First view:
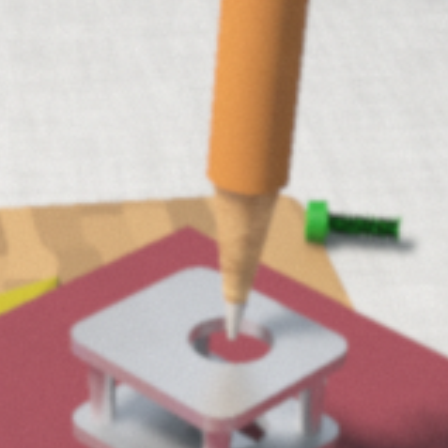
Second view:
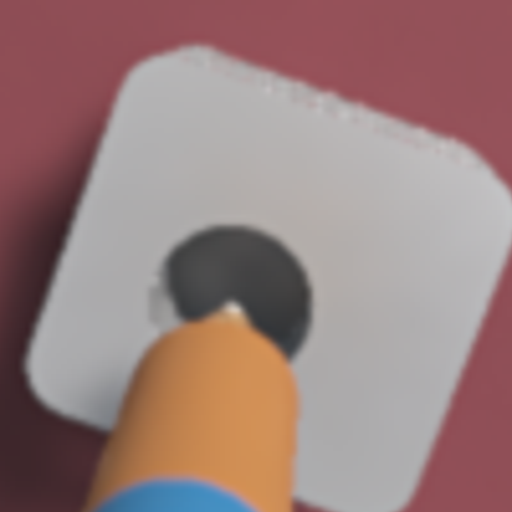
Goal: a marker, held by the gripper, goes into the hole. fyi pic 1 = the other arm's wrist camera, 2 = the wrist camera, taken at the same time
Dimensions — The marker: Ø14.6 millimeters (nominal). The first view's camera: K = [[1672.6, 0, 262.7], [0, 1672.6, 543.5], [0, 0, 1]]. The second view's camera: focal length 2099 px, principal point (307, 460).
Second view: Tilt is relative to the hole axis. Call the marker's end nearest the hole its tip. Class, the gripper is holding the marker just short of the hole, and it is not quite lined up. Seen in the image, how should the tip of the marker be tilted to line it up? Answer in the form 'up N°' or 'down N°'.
down 6°
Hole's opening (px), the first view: (231, 340)
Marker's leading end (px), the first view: (232, 337)
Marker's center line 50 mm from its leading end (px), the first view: (258, 71)
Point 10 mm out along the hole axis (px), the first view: (233, 293)
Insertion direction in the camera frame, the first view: [-0.05, 0.77, 0.63]
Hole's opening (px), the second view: (231, 306)
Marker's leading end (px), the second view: (231, 311)
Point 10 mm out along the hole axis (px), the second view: (226, 321)
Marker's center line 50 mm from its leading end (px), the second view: (197, 476)
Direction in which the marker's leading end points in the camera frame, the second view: [0.02, -0.32, 0.95]
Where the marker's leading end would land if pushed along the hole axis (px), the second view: (231, 311)
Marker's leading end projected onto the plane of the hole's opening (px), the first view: (232, 338)
